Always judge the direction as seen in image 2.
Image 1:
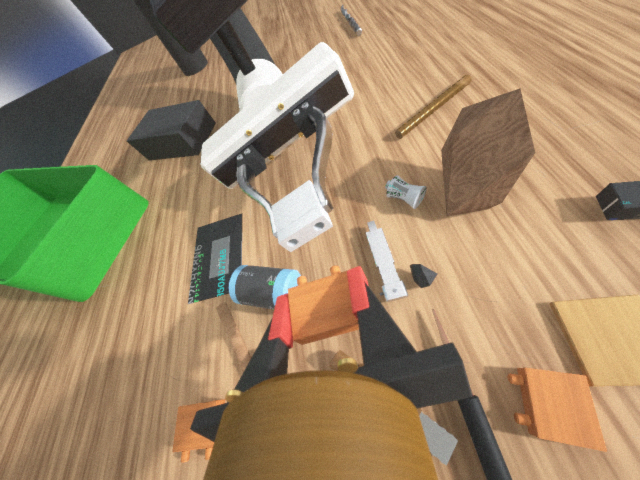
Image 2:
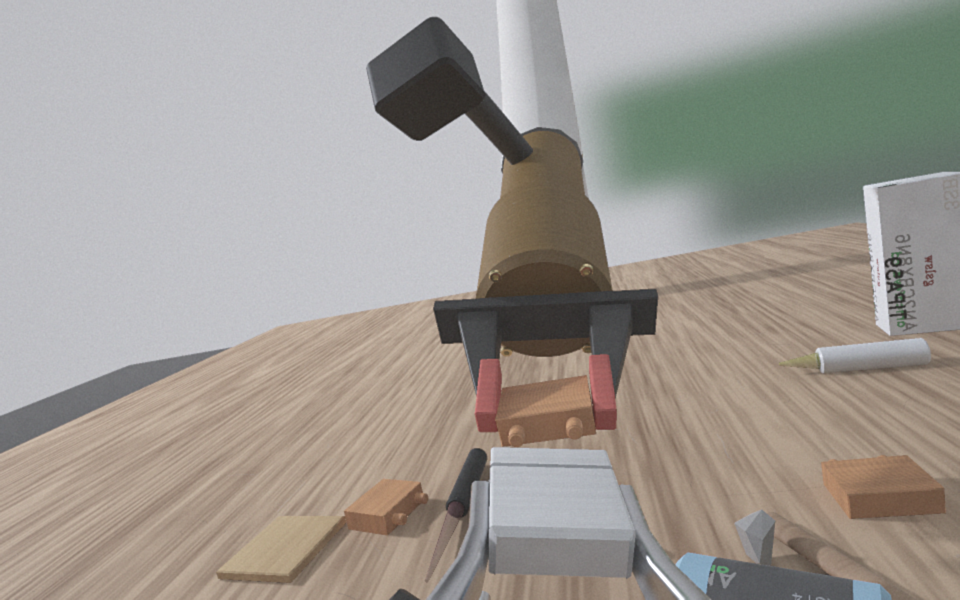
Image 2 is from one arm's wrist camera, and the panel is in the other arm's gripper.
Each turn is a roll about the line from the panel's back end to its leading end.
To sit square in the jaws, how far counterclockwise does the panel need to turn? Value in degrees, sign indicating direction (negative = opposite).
-7

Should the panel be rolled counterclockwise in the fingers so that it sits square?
no
